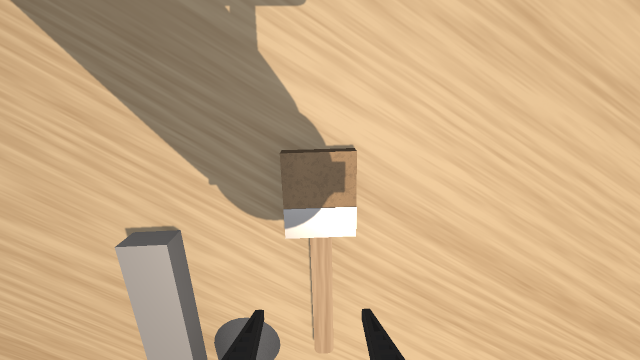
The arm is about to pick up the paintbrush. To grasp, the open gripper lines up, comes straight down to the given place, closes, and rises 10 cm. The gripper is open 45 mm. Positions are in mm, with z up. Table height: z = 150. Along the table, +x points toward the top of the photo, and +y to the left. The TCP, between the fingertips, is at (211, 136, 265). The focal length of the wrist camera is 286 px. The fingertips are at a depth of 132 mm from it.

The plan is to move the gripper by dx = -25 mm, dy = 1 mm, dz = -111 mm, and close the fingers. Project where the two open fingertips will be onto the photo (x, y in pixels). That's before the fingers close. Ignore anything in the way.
(285, 240) and (338, 240)

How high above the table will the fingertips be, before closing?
4 mm

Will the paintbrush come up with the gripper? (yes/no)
yes
